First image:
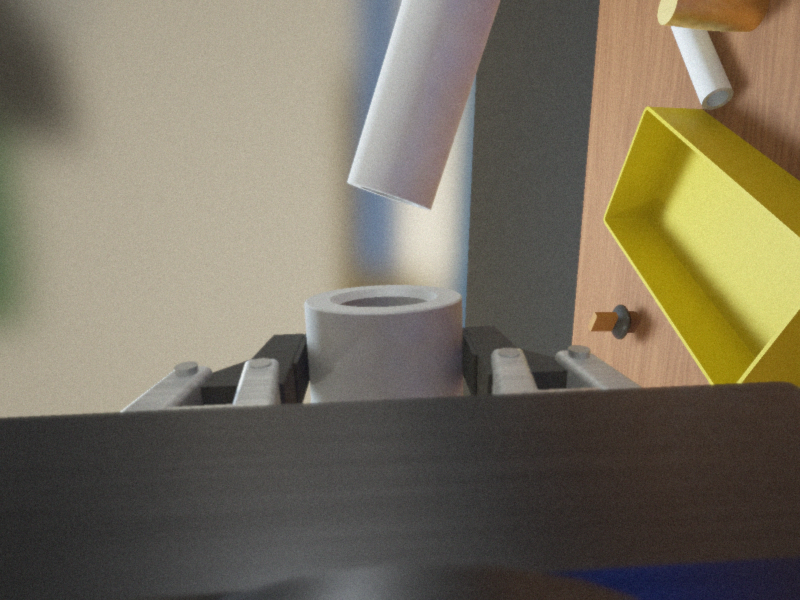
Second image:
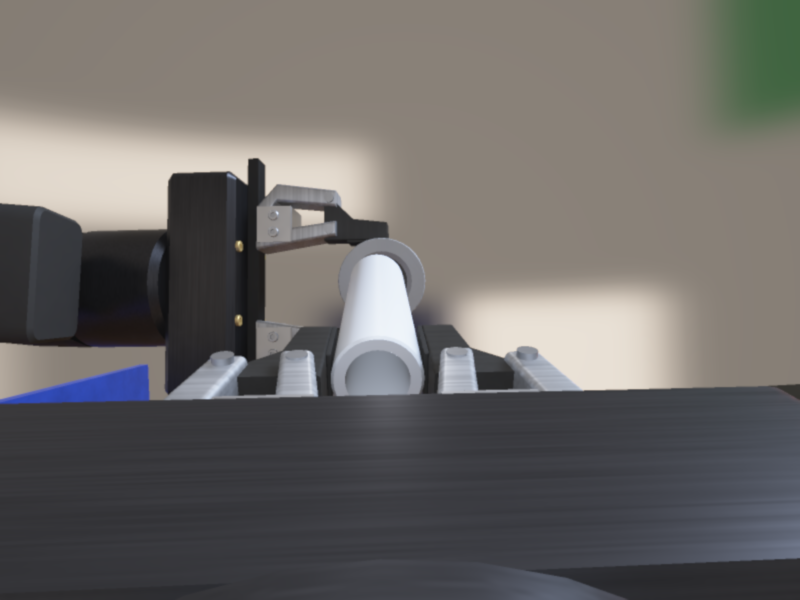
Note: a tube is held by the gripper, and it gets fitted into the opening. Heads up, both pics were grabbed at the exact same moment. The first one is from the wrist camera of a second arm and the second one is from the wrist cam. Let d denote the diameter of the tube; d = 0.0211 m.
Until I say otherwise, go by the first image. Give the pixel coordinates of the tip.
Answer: (389, 196)

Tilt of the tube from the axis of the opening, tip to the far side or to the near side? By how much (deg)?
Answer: 1° to the near side

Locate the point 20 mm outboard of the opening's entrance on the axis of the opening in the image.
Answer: (380, 216)

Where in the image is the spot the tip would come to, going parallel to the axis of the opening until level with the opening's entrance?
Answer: (392, 297)

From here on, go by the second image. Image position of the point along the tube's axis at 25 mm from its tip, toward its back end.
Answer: (376, 297)

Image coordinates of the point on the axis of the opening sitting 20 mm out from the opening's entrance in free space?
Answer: (381, 276)

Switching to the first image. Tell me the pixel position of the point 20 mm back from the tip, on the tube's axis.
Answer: (415, 113)

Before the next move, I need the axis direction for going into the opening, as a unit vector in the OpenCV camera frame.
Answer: [0.03, 0.98, 0.18]

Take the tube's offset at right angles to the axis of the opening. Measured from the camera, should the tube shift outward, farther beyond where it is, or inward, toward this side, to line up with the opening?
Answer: Outward

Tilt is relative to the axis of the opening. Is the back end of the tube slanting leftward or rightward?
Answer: It slants rightward.

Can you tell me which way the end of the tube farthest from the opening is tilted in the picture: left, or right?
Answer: Right

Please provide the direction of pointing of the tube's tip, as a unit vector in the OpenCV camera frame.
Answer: [-0.31, 0.94, 0.14]

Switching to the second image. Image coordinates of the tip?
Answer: (376, 280)

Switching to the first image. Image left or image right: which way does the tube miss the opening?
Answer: Image right

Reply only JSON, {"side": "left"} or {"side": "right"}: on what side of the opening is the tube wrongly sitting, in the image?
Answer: {"side": "right"}

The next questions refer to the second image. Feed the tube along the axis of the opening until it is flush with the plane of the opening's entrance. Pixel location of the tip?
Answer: (377, 286)

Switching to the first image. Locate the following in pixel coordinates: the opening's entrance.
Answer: (383, 296)

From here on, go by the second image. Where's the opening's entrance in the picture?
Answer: (381, 281)

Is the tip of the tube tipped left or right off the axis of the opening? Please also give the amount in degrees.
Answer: 1° left

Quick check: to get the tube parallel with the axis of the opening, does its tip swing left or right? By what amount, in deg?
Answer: 1° right
